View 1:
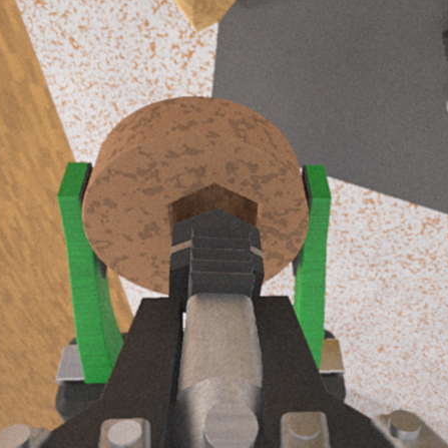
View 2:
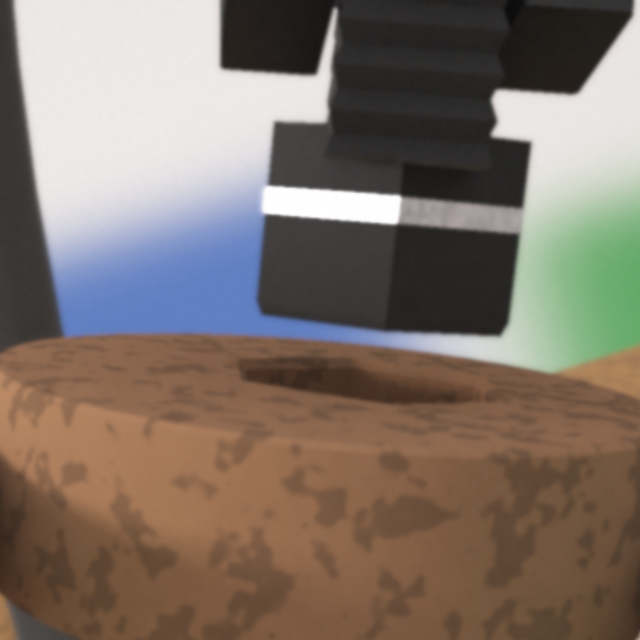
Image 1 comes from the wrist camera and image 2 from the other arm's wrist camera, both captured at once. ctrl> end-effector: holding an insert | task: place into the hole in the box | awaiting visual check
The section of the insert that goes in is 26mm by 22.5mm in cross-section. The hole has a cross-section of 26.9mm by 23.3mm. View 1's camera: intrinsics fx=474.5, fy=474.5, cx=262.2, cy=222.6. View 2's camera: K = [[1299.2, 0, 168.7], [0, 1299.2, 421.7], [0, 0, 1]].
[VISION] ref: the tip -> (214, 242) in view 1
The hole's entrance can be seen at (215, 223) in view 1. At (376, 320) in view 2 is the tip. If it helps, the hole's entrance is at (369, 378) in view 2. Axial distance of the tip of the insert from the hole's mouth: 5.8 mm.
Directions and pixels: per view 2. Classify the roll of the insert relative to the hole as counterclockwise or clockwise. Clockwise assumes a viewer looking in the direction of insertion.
Clockwise

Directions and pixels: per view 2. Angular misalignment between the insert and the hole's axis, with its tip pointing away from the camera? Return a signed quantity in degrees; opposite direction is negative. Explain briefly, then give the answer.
If it were straight, the insert would be seen about 84° from end-on
It's seen about 86° from end-on
Its back end leans 86 - 84 = 2° farther from the camera, so its tip points closer to the camera
=> -2

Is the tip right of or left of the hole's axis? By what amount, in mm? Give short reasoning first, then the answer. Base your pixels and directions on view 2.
Tip at (376, 320), hole at (369, 378)
Gap along the axis ≈ 5.8 mm
Pushed straight in, it lands at (370, 381)
Its miss has a component of 1.2 px right
Scale that way ≈ 10.53 px/mm
Offset = 1.2 / 10.53 = 0.1 mm
=> Right, 0.1 mm
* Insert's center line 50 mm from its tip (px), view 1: (217, 421)
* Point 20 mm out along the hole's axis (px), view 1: (215, 278)
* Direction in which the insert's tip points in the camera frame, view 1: [-0.08, -0.66, 0.75]
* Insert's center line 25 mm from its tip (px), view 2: (406, 48)
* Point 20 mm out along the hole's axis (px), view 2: (390, 168)
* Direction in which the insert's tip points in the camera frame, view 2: [-0.08, 0.98, 0.16]
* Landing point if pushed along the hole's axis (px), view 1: (214, 228)
